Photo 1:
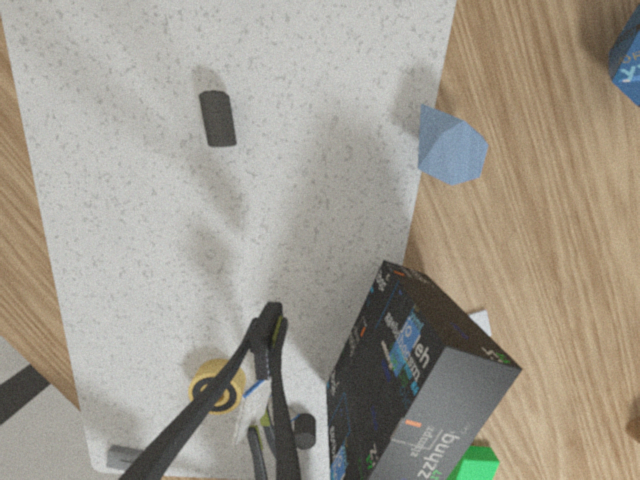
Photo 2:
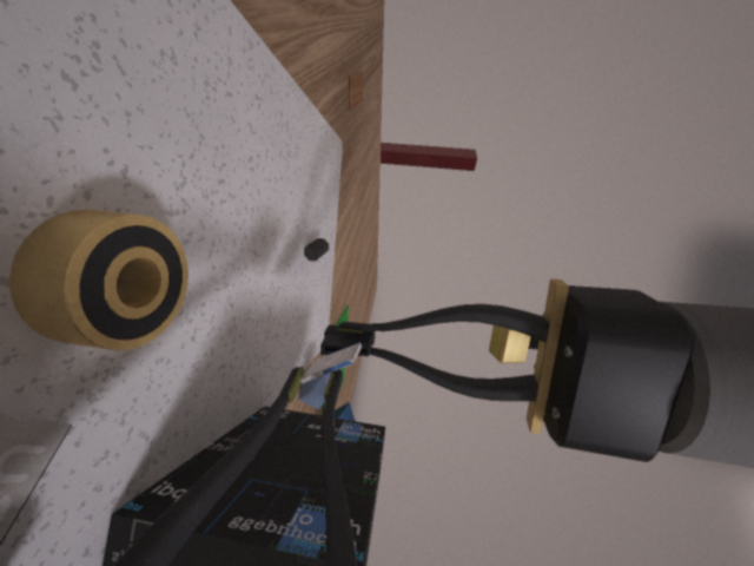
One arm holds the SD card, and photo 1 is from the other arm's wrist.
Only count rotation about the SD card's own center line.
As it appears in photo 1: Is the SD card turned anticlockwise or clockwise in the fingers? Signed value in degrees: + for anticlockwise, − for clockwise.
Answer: -23.0

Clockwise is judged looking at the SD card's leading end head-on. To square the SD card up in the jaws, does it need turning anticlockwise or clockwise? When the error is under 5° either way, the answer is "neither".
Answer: anticlockwise

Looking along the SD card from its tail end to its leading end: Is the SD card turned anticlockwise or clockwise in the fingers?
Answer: anticlockwise

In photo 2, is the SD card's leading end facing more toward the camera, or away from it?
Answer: away
